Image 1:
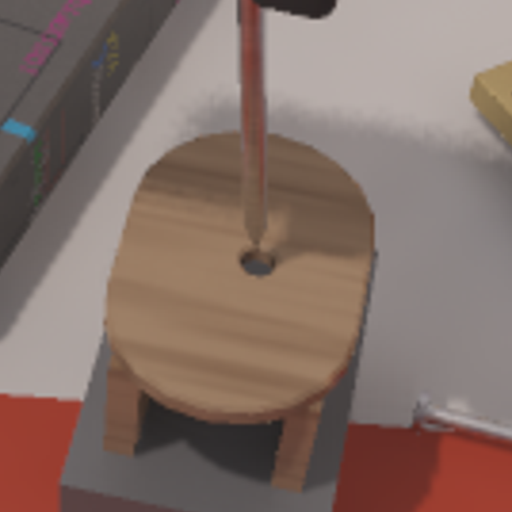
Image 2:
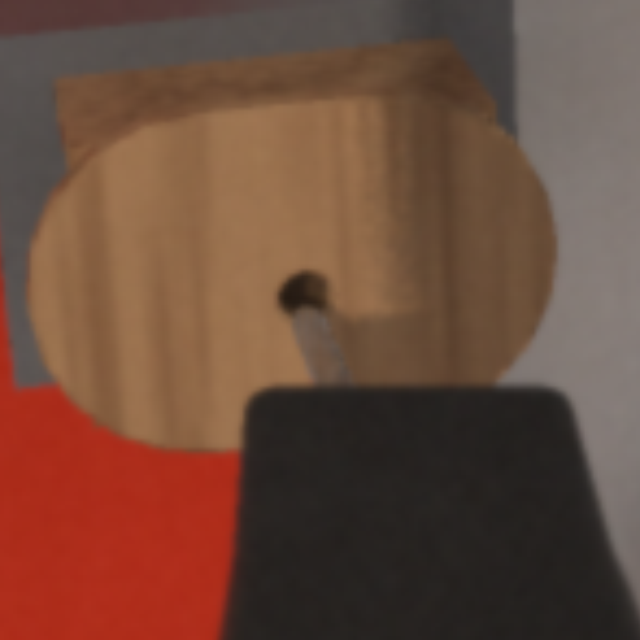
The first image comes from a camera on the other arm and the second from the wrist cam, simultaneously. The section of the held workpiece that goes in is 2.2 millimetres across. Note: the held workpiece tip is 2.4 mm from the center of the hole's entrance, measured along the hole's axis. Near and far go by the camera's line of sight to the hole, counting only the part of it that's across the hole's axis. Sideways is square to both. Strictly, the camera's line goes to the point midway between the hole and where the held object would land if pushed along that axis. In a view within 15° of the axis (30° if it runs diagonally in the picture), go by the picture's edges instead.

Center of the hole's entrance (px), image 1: [258, 259]
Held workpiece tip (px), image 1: [255, 247]
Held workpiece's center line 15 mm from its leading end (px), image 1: [254, 135]
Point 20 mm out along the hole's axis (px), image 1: [282, 110]
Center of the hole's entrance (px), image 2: [305, 298]
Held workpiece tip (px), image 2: [302, 308]
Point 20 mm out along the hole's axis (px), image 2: [363, 440]
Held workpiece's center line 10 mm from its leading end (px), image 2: [323, 360]
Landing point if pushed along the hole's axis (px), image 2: [296, 293]
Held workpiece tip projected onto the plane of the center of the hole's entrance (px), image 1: [253, 263]
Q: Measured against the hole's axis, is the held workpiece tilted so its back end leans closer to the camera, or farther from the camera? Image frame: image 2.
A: Closer
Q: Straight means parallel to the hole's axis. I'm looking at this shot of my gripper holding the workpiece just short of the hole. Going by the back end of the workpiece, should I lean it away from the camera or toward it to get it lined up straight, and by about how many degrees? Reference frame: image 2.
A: Away from the camera, 6.3°
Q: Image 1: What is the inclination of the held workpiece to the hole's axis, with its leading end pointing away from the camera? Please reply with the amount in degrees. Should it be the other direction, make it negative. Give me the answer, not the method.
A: 1.4
